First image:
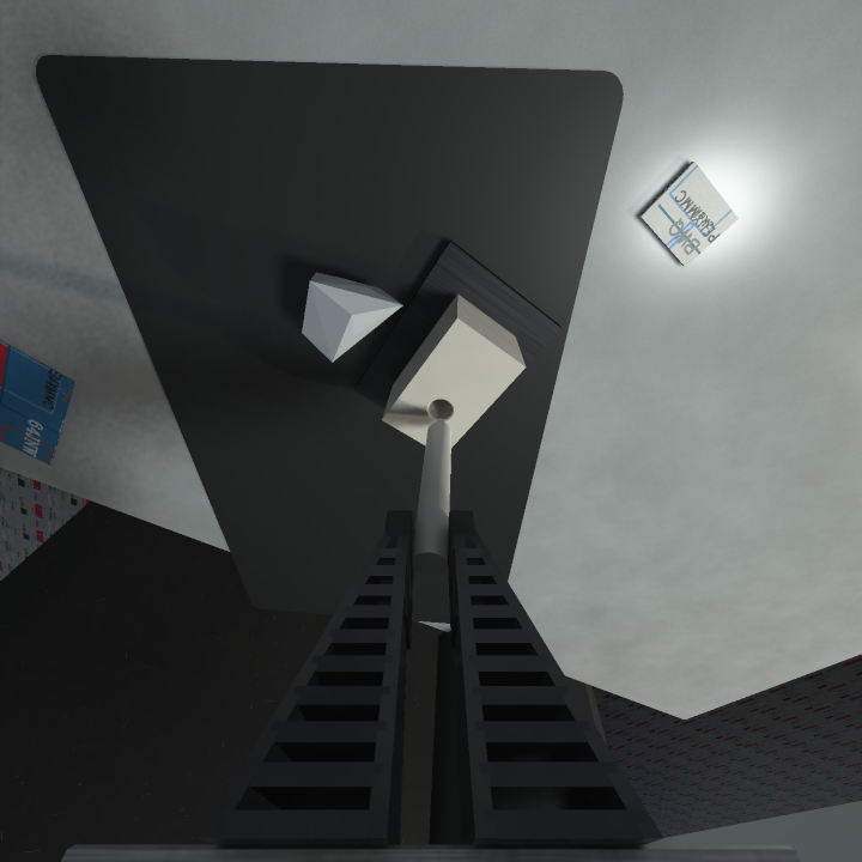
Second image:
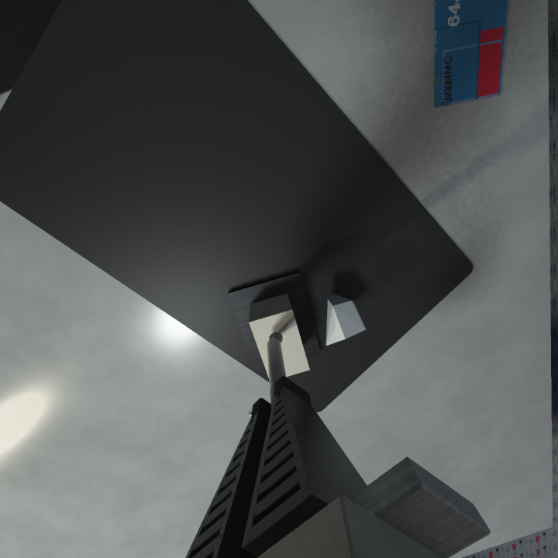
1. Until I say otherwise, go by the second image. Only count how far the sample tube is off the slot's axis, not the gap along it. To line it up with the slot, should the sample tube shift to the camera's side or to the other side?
the other side
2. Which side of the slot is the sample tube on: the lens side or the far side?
the lens side
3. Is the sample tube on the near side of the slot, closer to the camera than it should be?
Yes
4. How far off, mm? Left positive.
3 mm
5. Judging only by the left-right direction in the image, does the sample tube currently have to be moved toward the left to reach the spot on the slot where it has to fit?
No
